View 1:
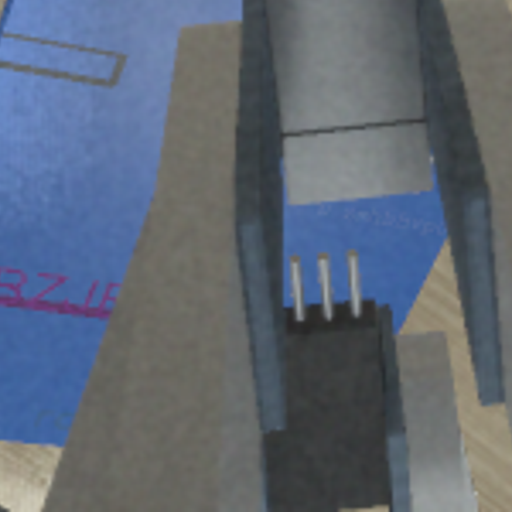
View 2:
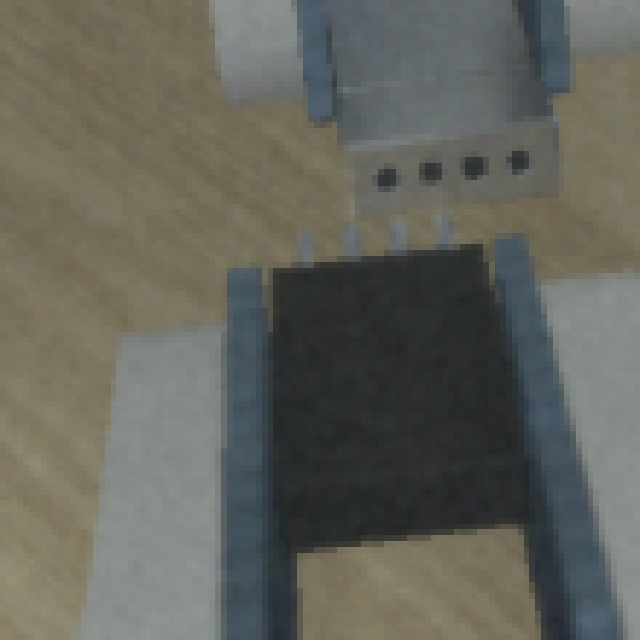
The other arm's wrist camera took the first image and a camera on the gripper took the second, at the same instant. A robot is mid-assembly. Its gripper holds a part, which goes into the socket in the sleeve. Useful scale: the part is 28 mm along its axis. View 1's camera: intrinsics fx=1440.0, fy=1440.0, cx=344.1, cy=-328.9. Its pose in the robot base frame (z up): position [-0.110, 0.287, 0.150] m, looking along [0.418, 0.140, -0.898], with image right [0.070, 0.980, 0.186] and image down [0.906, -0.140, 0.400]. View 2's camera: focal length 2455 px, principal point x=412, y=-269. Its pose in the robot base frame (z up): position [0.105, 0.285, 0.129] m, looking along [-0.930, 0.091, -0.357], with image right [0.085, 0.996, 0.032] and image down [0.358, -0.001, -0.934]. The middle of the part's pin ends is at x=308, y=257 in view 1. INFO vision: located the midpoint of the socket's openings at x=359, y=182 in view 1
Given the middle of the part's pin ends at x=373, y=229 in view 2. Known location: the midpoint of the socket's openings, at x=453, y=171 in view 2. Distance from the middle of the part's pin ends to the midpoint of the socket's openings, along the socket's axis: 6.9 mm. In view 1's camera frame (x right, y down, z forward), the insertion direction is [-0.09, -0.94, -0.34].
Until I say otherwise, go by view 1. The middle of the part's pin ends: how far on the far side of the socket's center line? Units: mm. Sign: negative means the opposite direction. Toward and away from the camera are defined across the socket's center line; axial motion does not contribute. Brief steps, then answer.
View 1: tip at x=308, y=257, socket at x=359, y=182
View 2: tip at x=373, y=229, socket at x=453, y=171
Let g be the gap along the axis, d the offset away from view 1's camera, and s the offset to the right in view 1
s ≈ -5.1 mm
In view 1 it looks 5.7 mm out along the axis: 0.78 g - 0.63 d - 0.02 s = 5.7
In view 2 it looks 2.0 mm out along the axis: 0.45 g + 0.88 d + 0.12 s = 2.0
Solving: g = 6.8 mm, d = -0.5 mm
So: -0.5

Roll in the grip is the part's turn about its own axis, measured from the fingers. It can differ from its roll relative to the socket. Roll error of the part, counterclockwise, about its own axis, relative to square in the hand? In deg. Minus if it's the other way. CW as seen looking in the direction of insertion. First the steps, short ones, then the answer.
Across its tip, its midline runs from x=260, y=261 to x=356, y=252
Square in the fingers, that would run from x=260, y=261 to x=356, y=252
So it's rolled about 0°
So: 0

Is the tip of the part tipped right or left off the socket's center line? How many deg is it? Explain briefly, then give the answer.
Tip at x=308, y=257
20 mm back along its center line: x=325, y=435
If it were straight, that would be at x=329, y=429
The difference has a component of 4.2 px left
At about 10.8 px/mm, that's 4.2 / 10.8 = 0.4 mm
Its rear end leans asin(0.4 / 20) = 1° that way, so its tip points right
So: 1° right

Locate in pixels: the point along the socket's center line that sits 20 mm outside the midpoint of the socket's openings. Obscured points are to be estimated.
x=377, y=360

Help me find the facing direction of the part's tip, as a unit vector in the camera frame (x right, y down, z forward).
[-0.07, -0.95, -0.31]

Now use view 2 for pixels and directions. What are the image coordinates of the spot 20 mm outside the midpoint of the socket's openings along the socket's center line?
x=495, y=351

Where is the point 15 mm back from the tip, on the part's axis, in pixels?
x=388, y=365

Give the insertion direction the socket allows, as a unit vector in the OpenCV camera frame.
[-0.09, -0.27, 0.96]

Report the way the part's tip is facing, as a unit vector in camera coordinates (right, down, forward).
[-0.07, -0.25, 0.97]

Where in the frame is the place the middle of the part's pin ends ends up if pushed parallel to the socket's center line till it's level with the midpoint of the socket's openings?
x=364, y=173

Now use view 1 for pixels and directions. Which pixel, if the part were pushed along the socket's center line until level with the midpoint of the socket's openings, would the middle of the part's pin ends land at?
x=301, y=193
